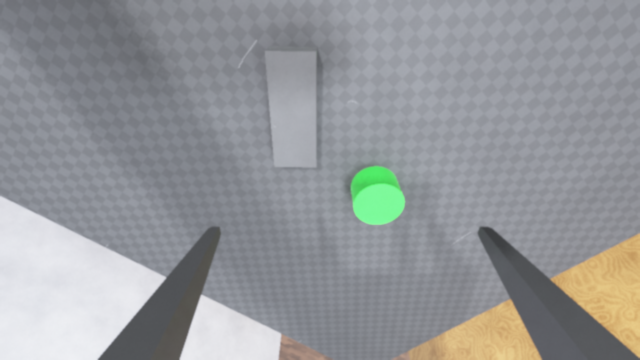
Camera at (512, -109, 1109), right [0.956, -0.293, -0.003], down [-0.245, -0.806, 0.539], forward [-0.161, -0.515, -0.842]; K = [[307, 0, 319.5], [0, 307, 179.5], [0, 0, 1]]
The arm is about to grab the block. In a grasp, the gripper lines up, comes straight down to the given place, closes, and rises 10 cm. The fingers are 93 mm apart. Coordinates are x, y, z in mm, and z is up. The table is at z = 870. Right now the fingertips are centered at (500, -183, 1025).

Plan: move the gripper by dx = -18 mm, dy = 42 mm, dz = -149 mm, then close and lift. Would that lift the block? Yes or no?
Yes
